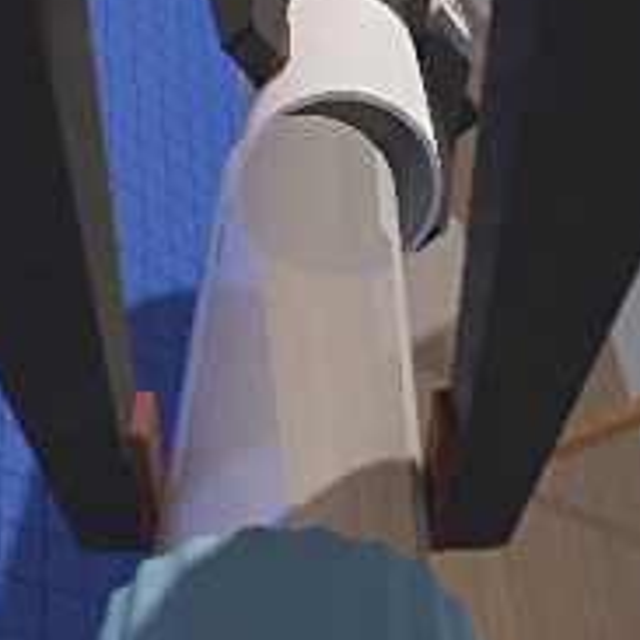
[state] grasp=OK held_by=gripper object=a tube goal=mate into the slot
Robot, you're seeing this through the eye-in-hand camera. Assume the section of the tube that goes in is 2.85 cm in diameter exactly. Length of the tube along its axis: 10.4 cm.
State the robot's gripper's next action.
Shift the tube 0.005 m right and 0.003 m farther from the camera. Then slide it straight in.
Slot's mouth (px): [337, 193]
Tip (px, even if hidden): [305, 199]
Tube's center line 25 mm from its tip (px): [302, 286]
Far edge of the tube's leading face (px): [309, 270]
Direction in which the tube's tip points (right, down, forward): [0.03, -0.69, 0.72]
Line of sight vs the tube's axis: 28°
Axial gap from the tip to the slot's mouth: 0.007 m
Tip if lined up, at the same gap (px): [339, 214]
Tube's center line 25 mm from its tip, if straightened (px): [306, 285]
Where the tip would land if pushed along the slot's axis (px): [305, 179]
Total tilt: 2°
